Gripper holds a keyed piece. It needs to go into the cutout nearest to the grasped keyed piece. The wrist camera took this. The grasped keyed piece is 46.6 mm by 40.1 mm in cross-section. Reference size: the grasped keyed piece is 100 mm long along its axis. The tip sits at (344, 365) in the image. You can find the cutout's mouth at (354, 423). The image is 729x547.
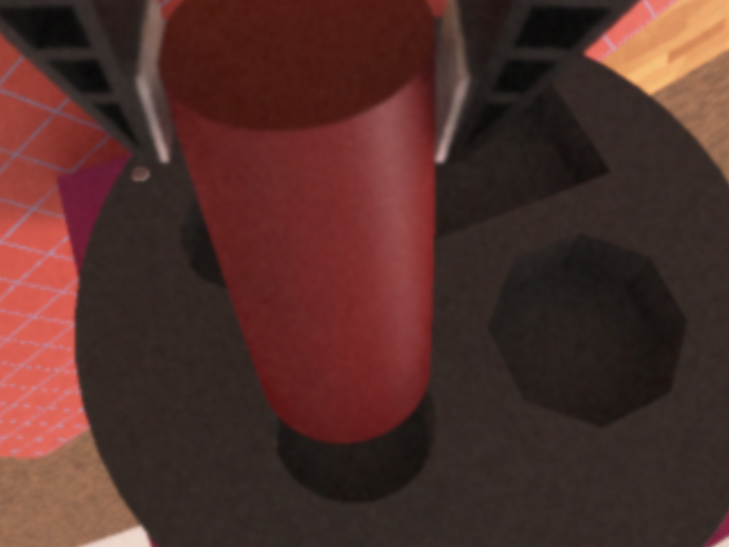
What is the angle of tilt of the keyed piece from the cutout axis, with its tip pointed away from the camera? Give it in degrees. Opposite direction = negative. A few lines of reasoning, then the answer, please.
Tip at (344, 365)
50 mm back along its center line: (325, 240)
If it were straight, that would be at (347, 274)
The difference has a component of 35.2 px away from the camera
At about 4.86 px/mm, that's 35.2 / 4.86 = 7.2 mm
Its tail end leans asin(7.2 / 50) = 8° that way, so its tip points toward the camera
=> -8
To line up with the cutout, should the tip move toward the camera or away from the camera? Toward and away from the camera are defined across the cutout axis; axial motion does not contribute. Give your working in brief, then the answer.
Tip at (344, 365), cutout at (354, 423)
Gap along the axis ≈ 35.9 mm
Pushed straight in, it lands at (343, 406)
Its miss has a component of 15.9 px away from the camera
Scale that way ≈ 3.44 px/mm
Offset = 15.9 / 3.44 = 4.6 mm
=> Toward
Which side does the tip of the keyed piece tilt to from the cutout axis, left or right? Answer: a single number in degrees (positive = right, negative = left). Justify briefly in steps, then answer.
Tip at (344, 365)
50 mm back along its center line: (325, 240)
If it were straight, that would be at (347, 274)
The difference has a component of 23.4 px left
At about 5.45 px/mm, that's 23.4 / 5.45 = 4.3 mm
Its tail end leans asin(4.3 / 50) = 5° that way, so its tip points right
=> +5
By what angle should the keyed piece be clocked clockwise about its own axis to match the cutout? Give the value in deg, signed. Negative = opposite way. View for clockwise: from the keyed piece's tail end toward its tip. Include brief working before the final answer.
Across its tip, its midline runs from (261, 368) to (429, 359)
Matched to the cutout, that would run from (265, 393) to (422, 335)
So it's rolled about 20° clockwise
=> -20
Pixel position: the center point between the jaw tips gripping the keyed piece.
(302, 120)
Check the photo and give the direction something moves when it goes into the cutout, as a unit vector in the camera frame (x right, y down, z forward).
[0.04, 0.60, 0.80]
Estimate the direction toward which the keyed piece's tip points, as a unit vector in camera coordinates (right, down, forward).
[0.11, 0.71, 0.70]
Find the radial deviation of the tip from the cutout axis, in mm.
5.6 mm
